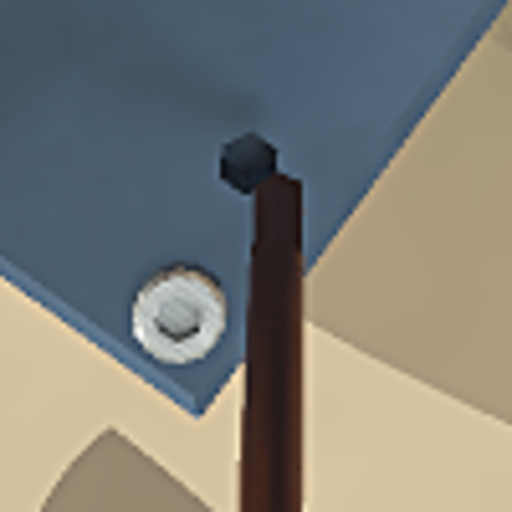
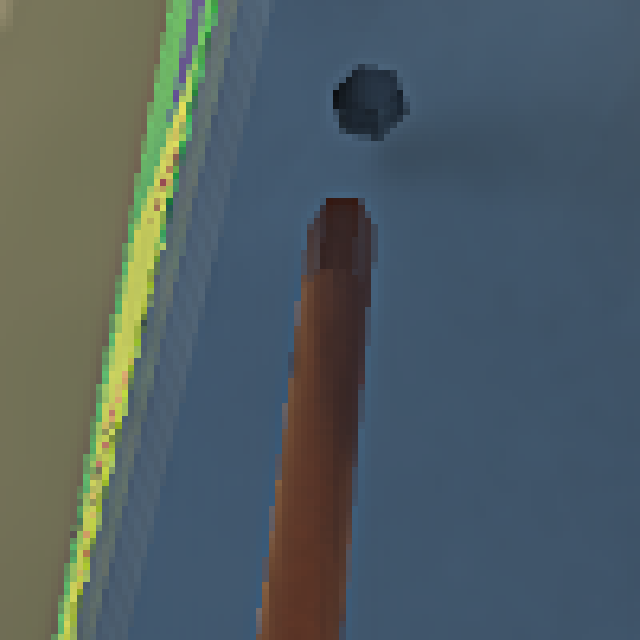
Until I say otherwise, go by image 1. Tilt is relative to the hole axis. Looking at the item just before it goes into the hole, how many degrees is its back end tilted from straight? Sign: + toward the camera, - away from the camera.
-5°

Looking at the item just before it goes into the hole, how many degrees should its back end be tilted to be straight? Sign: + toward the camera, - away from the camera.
+5°

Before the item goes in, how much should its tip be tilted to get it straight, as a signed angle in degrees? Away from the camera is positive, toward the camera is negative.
+5°

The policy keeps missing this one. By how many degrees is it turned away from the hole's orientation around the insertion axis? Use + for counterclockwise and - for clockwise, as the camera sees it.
11°

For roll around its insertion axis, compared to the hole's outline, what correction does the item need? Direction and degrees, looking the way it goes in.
Clockwise 11°

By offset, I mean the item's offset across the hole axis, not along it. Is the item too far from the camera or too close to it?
Too close to the camera, by 1.5 mm.

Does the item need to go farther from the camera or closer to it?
Farther from the camera, by 1.5 mm.

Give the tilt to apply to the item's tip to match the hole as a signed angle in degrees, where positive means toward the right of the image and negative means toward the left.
+2°

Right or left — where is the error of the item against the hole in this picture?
Right
